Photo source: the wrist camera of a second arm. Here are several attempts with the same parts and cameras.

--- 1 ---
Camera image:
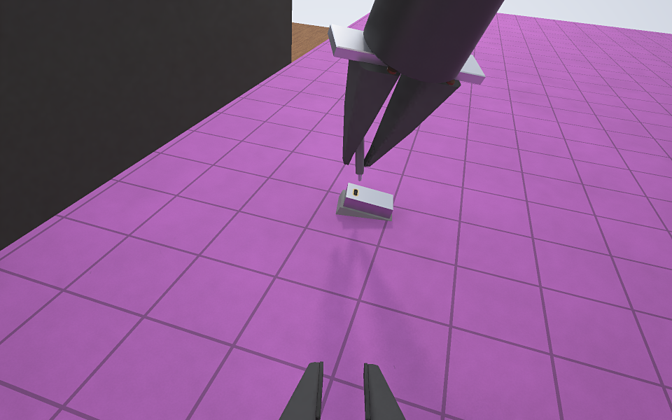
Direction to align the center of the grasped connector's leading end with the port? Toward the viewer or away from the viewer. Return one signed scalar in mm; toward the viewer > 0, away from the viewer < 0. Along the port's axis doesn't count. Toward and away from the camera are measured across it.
1.5
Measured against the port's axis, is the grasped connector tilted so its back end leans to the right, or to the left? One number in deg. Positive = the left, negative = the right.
17
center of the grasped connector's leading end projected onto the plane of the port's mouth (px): (355, 191)
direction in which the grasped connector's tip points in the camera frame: [0.05, 0.81, 0.58]
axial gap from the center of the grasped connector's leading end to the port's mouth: 11.5 mm

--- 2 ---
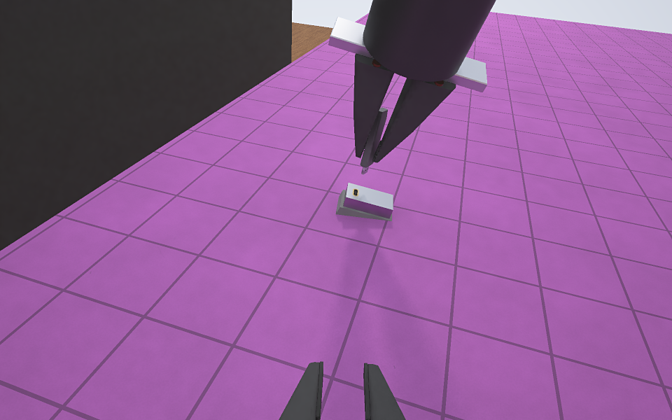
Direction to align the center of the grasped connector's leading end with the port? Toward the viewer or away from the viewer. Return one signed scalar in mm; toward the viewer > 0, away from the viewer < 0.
11.0
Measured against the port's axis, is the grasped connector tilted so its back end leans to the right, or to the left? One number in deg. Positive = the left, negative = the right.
3
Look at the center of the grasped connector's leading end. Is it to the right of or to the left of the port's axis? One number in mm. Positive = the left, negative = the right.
-1.3
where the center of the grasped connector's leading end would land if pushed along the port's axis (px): (359, 185)
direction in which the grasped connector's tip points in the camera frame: [-0.21, 0.84, 0.51]
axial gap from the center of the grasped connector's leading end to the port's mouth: 11.8 mm

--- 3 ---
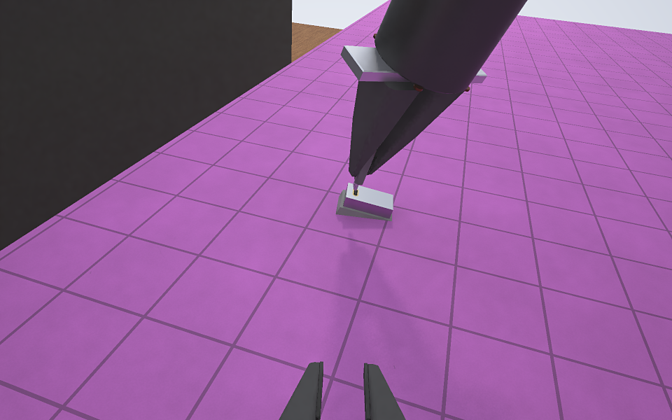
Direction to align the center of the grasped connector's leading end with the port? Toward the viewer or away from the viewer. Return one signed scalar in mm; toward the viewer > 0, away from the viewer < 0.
-6.7
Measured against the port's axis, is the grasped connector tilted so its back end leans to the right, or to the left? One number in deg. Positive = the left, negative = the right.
-2
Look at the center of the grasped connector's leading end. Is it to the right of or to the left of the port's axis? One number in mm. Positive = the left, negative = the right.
1.8
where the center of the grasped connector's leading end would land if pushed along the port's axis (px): (351, 196)
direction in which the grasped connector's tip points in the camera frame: [-0.28, 0.76, 0.59]
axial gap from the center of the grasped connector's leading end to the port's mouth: 7.9 mm

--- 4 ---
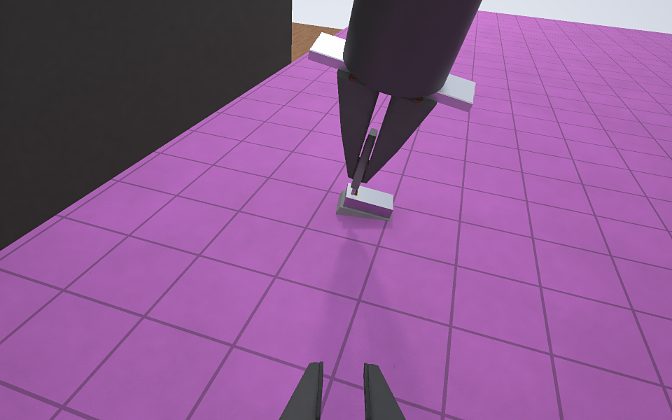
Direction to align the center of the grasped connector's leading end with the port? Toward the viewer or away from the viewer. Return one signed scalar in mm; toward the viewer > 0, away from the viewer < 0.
-6.8
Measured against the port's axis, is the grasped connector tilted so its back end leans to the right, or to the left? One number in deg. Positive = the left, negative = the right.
0
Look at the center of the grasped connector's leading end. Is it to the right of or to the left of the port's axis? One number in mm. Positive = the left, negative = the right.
1.7
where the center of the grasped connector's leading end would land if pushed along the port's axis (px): (351, 196)
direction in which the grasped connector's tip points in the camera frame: [-0.24, 0.77, 0.59]
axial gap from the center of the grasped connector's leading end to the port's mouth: 3.6 mm

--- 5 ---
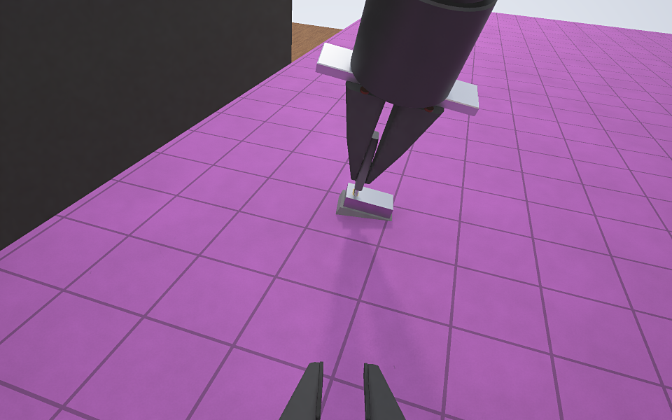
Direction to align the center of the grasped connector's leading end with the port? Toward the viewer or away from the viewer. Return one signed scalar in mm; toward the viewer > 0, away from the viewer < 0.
-1.8
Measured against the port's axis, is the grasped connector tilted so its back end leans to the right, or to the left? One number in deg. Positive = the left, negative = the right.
0
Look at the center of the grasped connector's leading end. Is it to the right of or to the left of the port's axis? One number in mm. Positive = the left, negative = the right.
-0.4
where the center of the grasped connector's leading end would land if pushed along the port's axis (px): (355, 193)
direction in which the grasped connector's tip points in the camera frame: [-0.23, 0.76, 0.61]
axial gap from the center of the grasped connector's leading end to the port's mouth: 0.6 mm

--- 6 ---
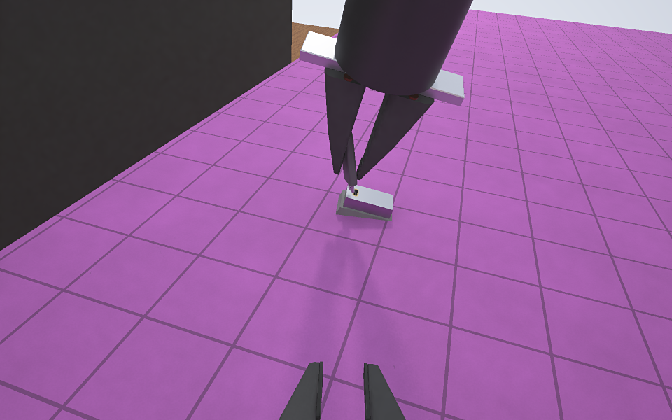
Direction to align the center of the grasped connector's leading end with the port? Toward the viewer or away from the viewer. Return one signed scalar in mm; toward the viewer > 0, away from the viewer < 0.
-4.9
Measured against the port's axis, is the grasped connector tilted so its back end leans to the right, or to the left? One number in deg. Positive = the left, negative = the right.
20
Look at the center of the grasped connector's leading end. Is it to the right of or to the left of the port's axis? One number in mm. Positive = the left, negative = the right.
3.4
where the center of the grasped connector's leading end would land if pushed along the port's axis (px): (350, 194)
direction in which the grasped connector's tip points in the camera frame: [0.11, 0.81, 0.58]
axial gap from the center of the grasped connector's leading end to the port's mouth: 3.9 mm

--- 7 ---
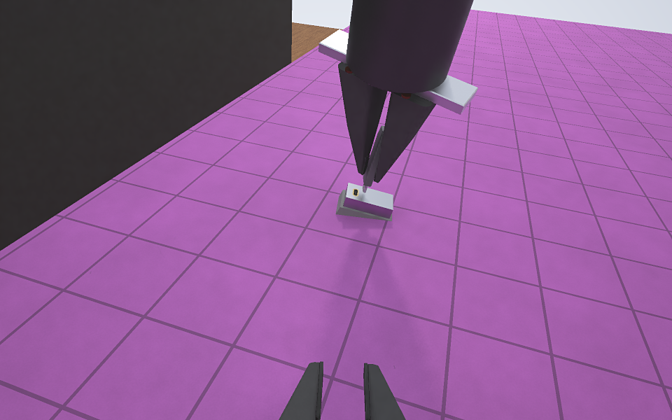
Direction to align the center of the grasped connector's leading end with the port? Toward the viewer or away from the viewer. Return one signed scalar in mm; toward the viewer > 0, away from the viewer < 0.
1.4
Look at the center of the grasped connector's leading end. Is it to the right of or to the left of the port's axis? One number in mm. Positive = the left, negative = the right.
-5.2
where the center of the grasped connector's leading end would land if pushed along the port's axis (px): (362, 193)
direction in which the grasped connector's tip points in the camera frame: [-0.25, 0.81, 0.52]
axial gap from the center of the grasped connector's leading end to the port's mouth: 3.4 mm

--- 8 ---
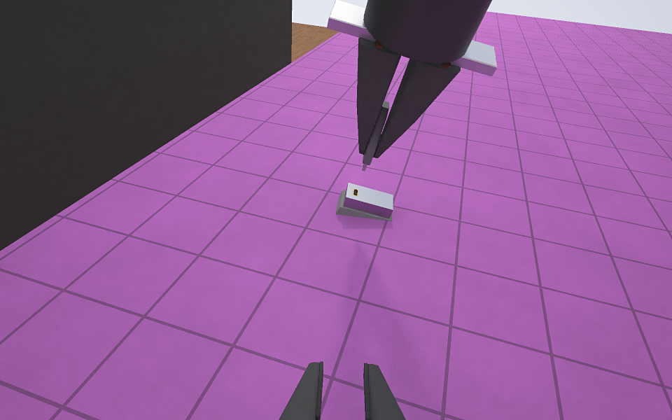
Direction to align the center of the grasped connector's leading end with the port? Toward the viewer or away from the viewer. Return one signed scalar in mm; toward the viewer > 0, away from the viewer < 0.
0.0
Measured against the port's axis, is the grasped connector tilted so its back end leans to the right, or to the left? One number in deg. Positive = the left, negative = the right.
0
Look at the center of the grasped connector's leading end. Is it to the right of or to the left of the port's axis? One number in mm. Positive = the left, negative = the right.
0.0
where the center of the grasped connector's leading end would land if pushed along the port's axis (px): (355, 192)
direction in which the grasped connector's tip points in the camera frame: [-0.24, 0.77, 0.59]
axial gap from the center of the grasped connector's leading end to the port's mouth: 20.9 mm
